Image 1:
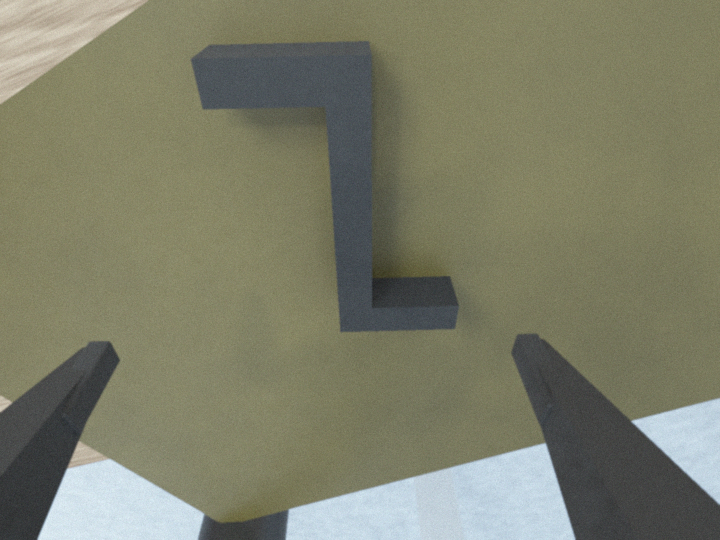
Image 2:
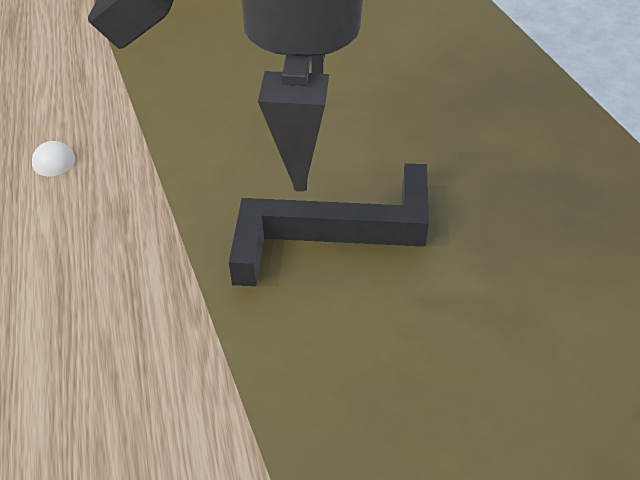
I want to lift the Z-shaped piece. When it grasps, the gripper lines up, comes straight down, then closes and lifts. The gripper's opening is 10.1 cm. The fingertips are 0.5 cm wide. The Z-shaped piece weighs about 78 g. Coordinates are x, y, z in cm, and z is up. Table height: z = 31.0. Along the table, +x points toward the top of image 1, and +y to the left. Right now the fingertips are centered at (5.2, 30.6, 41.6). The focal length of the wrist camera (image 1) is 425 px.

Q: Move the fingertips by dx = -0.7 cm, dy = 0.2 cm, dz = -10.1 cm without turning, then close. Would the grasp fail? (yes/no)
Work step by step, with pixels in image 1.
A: Open fingertips: (214, 190) and (438, 188)
Their height above the table: 0.5 cm
Way in: clear.
The fingers overlap it by 1.9 cm from their tips.
Width at the pads: 1.6 cm
Once gripped, the pads press on it head-on.
Weight: about 78 g
Center of mass: (352, 210), 0.7 cm horizontally from the middle of where it's gripped
The pads can hold that.
Answer: no

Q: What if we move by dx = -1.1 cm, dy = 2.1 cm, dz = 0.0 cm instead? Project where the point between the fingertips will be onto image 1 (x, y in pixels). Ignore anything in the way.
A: (241, 375)

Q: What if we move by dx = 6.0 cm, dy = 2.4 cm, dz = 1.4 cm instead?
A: (108, 137)

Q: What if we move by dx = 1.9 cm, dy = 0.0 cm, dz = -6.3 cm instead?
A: (323, 171)

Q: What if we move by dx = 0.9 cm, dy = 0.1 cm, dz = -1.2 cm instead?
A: (311, 289)
